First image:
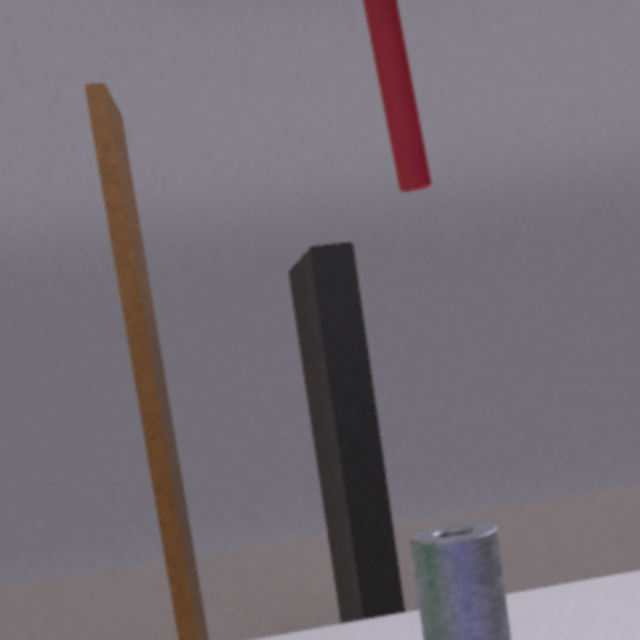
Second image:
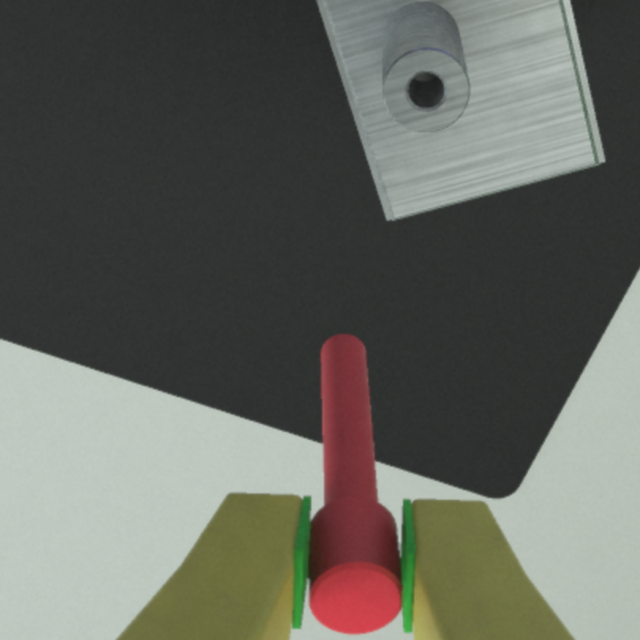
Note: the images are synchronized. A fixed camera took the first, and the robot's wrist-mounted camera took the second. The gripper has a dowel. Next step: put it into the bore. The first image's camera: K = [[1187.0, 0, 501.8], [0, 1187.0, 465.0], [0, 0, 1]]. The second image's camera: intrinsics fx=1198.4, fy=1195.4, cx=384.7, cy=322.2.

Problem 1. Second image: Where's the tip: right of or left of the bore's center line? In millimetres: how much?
left, 15 mm
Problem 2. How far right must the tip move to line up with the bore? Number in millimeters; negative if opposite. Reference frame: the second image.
15
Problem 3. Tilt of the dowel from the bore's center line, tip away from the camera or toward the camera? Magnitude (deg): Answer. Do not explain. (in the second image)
toward, 1 deg
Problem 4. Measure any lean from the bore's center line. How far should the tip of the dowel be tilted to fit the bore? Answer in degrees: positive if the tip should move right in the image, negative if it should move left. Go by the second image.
+3°
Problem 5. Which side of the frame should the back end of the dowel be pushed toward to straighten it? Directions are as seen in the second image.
Left
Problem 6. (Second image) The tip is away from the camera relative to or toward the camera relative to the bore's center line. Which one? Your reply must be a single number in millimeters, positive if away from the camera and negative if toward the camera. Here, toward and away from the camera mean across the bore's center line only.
20
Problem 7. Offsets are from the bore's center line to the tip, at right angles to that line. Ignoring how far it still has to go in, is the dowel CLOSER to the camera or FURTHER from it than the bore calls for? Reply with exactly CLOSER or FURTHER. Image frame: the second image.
FURTHER
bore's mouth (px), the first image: (453, 532)
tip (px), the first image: (416, 189)
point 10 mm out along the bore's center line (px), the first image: (446, 482)
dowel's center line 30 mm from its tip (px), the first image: (387, 41)
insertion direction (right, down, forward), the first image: [0.13, 0.98, 0.14]
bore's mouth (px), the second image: (426, 91)
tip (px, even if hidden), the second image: (343, 352)
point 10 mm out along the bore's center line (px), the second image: (427, 107)
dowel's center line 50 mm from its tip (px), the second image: (354, 569)
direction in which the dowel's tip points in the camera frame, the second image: [-0.06, -0.49, 0.87]
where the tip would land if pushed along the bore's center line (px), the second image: (353, 186)
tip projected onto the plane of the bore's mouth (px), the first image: (458, 509)
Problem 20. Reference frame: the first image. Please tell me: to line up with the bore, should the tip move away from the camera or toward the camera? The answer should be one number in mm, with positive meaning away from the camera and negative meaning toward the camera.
-24
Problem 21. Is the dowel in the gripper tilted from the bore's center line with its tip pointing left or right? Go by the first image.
right
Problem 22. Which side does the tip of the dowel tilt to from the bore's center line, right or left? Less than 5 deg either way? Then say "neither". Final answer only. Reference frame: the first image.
neither
